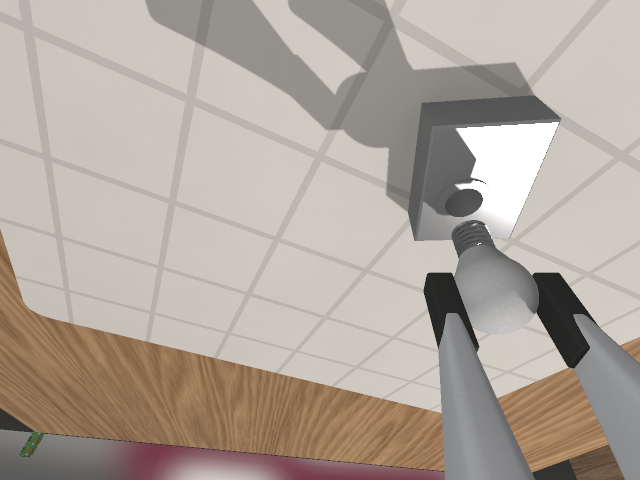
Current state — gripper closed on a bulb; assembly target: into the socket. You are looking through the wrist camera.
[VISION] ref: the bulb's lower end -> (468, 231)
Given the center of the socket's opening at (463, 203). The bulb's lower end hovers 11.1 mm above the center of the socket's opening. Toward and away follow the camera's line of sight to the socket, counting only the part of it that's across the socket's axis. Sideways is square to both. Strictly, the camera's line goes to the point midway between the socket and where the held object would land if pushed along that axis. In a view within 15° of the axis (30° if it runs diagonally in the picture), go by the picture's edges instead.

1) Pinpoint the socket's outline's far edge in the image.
(468, 215)
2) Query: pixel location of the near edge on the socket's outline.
(458, 190)
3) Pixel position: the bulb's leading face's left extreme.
(452, 237)
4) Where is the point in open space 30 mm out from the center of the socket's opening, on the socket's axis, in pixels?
(486, 255)
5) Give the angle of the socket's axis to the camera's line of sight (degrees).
42°
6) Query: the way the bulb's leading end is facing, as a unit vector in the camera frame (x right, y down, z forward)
[0.06, -0.72, 0.70]
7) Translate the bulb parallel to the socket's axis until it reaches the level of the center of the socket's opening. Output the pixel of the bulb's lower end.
(461, 214)
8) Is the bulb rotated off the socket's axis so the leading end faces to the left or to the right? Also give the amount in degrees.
right, 1°
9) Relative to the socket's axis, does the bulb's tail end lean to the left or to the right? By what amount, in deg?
left, 1°
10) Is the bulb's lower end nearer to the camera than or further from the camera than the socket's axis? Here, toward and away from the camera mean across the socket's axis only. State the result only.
further
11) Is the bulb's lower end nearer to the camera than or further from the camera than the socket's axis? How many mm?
further, 5.4 mm
